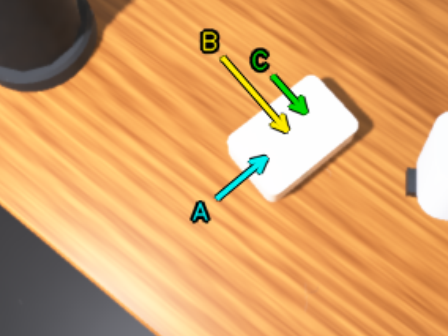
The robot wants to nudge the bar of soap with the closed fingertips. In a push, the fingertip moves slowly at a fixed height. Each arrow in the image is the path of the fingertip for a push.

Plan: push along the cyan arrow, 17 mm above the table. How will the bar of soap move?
It slides along with almost no turn.
